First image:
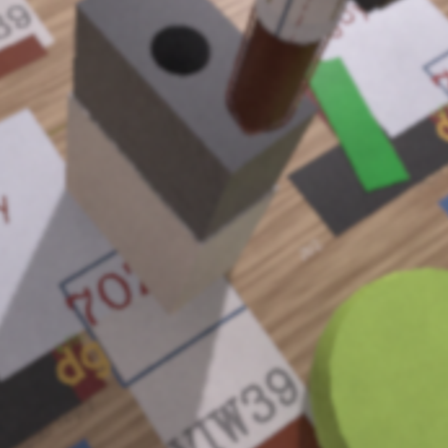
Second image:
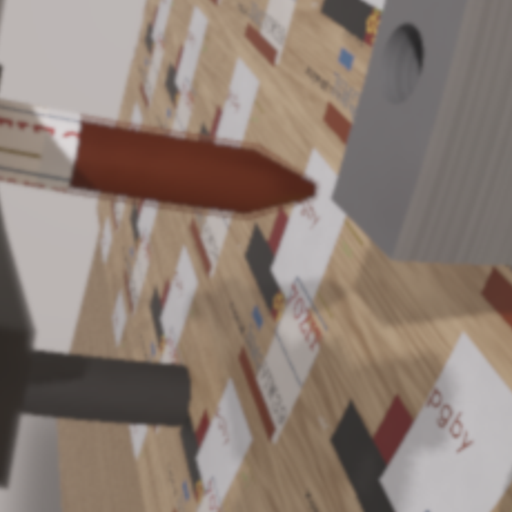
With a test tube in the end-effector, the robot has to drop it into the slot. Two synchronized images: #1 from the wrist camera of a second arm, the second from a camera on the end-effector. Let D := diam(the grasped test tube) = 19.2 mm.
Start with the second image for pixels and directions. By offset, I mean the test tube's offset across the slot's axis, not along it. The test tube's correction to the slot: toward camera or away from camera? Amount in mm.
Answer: Toward camera, 15.2 mm.

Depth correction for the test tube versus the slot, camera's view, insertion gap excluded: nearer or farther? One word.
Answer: nearer

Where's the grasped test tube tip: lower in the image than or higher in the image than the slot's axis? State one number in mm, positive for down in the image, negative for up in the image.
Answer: 33.9

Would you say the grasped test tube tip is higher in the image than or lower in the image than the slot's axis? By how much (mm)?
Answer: Lower, 33.9 mm

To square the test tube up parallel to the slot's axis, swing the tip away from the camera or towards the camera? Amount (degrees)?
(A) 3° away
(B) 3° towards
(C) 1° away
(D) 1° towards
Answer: A

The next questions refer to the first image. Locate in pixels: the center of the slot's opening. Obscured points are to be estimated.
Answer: [180, 50]

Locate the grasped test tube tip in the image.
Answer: [249, 128]

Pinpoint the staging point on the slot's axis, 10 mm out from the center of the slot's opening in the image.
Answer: [184, 31]

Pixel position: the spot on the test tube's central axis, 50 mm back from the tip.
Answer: [286, 33]

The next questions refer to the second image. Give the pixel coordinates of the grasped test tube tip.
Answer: [316, 190]

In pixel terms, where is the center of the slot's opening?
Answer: [400, 63]

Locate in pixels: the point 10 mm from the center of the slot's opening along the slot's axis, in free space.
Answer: [365, 56]

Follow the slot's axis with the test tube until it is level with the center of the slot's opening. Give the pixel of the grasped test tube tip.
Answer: [349, 194]

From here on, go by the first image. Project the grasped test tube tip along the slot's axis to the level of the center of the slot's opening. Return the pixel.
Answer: [242, 144]
